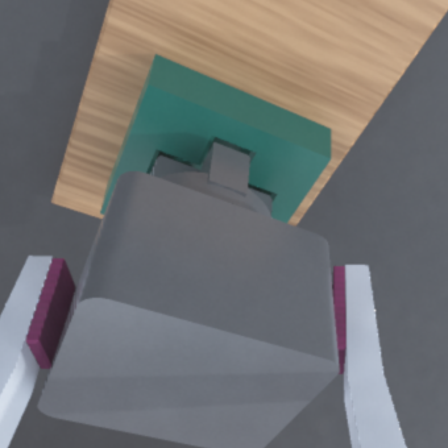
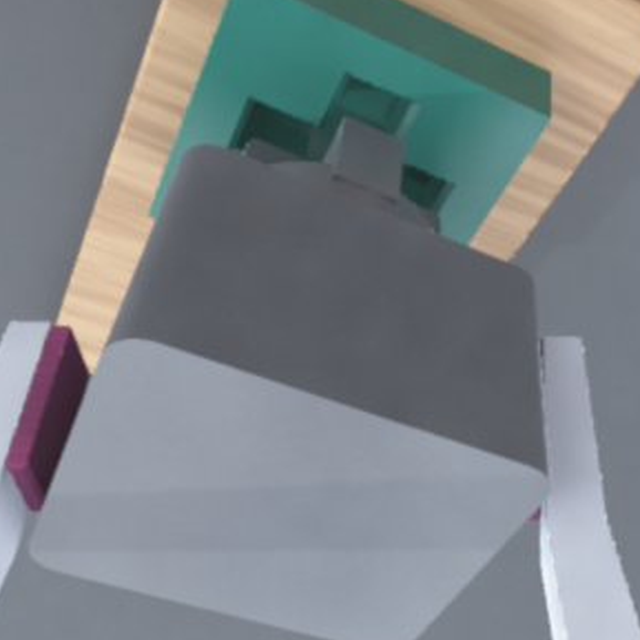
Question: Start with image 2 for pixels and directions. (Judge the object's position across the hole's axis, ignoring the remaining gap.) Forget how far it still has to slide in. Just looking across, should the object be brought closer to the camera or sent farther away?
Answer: closer

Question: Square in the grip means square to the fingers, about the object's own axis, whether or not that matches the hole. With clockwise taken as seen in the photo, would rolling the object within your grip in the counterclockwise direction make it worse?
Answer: No

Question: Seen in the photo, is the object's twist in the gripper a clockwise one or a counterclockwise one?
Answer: It's a clockwise twist.
